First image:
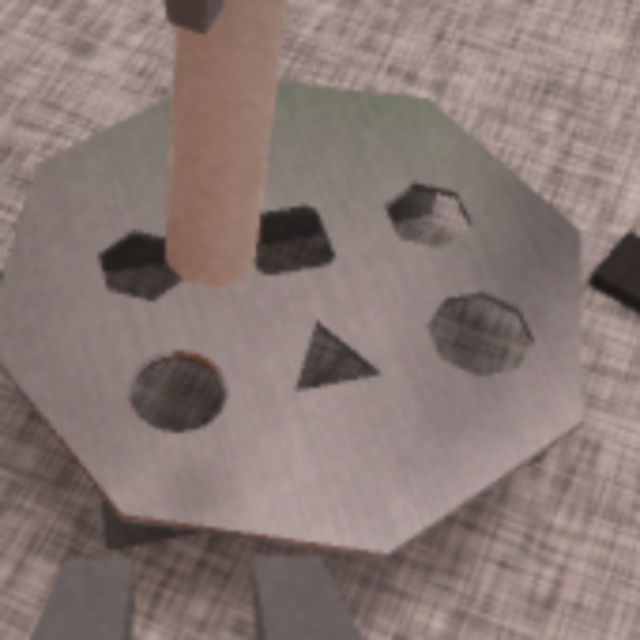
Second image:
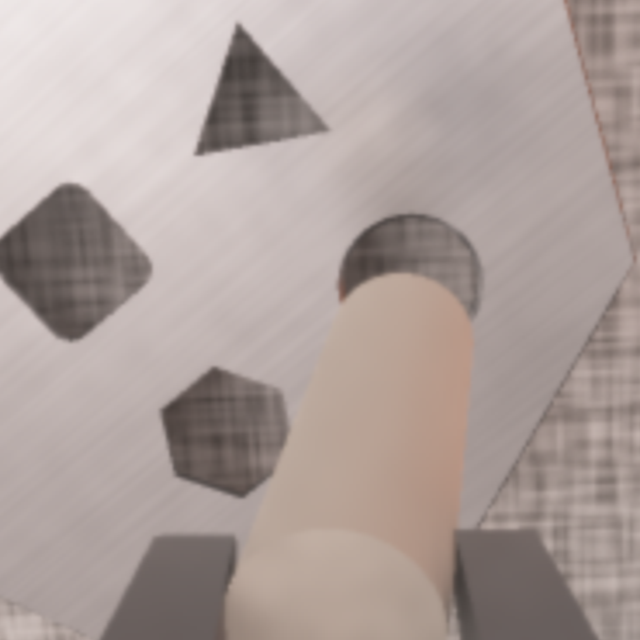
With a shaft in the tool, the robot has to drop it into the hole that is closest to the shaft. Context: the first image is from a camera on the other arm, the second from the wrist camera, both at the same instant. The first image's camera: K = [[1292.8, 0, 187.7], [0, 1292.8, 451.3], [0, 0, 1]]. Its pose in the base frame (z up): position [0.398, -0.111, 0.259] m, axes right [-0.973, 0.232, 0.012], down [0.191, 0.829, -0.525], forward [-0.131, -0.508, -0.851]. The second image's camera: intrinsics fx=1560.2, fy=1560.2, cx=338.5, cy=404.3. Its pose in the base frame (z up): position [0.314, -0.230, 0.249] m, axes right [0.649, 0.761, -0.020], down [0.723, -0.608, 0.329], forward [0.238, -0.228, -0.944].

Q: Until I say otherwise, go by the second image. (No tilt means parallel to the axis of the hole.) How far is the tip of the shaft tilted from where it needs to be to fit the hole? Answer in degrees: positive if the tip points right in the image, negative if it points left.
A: +5°

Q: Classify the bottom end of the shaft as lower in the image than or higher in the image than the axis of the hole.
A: higher

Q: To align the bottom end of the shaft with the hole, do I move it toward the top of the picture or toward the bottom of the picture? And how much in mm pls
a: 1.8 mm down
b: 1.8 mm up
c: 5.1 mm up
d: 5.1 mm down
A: d
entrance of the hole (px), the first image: [178, 390]
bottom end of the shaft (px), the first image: [210, 253]
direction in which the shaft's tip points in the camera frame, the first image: [-0.05, 0.59, 0.81]
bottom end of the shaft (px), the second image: [401, 342]
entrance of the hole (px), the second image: [410, 285]
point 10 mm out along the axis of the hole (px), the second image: [412, 304]
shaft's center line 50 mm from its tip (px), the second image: [362, 512]
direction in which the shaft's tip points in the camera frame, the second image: [0.11, -0.33, 0.94]
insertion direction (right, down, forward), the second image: [0.02, -0.33, 0.94]
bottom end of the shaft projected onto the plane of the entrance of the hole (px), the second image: [396, 250]
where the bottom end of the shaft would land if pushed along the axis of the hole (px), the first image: [204, 392]
